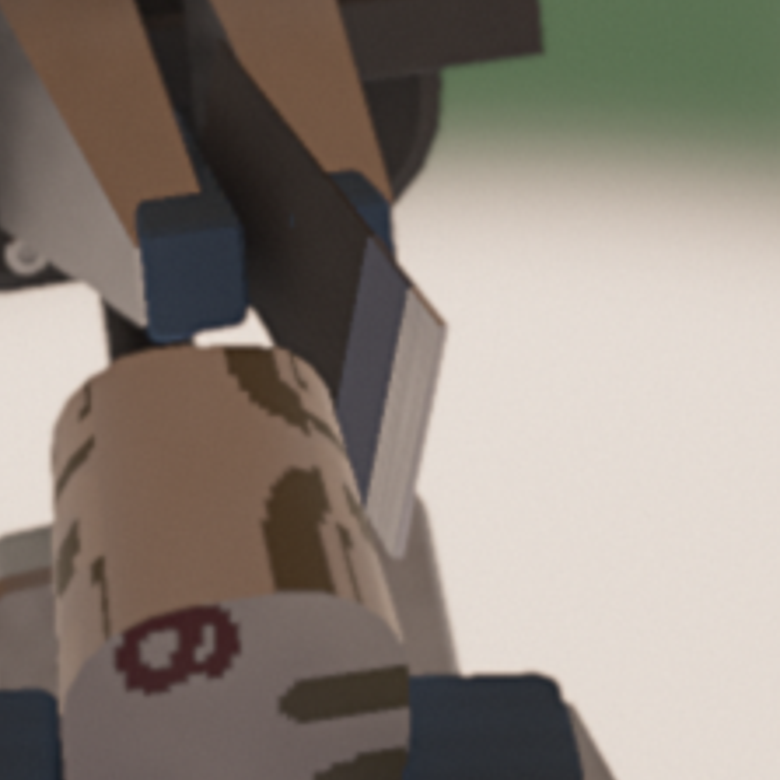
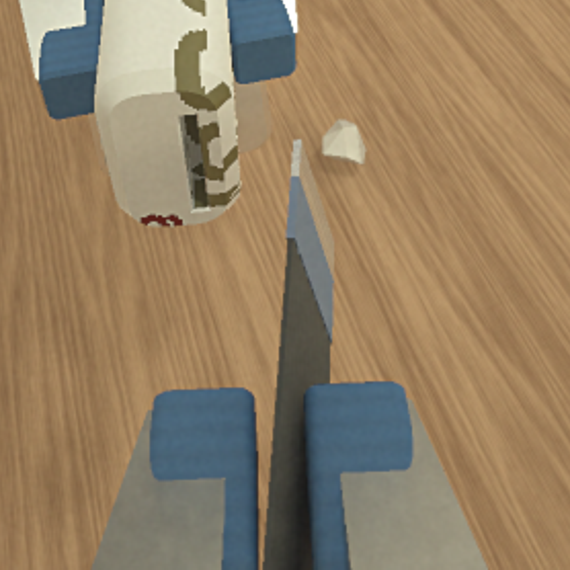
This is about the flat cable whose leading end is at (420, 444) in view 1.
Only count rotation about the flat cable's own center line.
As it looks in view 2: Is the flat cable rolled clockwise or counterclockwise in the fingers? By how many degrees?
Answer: Counterclockwise, 12 deg

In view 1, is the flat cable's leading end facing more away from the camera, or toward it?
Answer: Toward

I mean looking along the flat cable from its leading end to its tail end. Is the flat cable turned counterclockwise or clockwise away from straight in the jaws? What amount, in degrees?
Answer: Clockwise, 12 deg

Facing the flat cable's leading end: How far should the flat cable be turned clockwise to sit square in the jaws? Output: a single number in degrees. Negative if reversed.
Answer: -12
